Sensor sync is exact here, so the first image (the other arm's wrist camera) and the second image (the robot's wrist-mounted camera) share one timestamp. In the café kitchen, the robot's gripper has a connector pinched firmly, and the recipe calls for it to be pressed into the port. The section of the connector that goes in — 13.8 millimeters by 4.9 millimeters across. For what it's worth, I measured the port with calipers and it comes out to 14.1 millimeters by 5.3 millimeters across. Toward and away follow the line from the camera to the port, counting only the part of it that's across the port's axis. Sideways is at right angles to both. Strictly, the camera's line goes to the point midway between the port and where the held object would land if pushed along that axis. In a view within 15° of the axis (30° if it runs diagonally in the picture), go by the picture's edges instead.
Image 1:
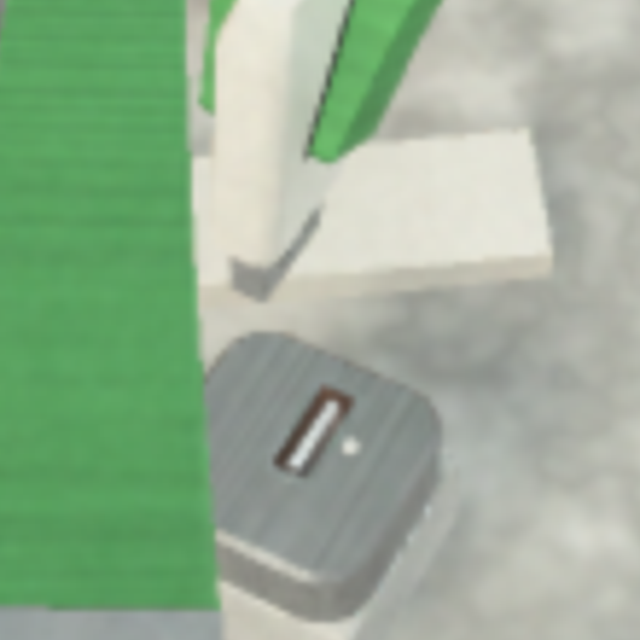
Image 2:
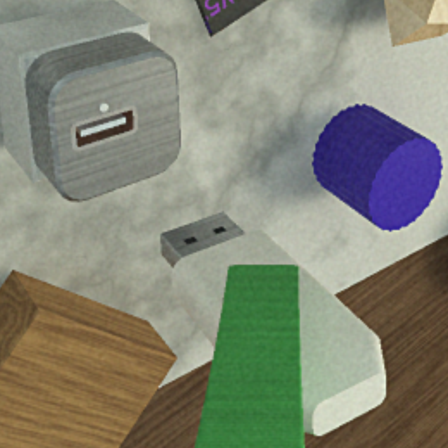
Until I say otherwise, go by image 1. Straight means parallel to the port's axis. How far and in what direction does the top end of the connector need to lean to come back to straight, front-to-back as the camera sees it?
2° toward the camera
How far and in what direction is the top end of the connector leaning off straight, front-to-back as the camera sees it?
2° away from the camera
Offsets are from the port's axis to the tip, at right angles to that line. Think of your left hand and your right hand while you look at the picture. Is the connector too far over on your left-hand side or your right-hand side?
It's too far over on the left-hand side.
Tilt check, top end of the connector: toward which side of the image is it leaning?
Right
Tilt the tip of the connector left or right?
Right
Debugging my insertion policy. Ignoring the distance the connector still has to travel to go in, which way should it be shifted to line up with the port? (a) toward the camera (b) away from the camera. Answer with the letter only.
a
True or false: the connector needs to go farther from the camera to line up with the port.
False
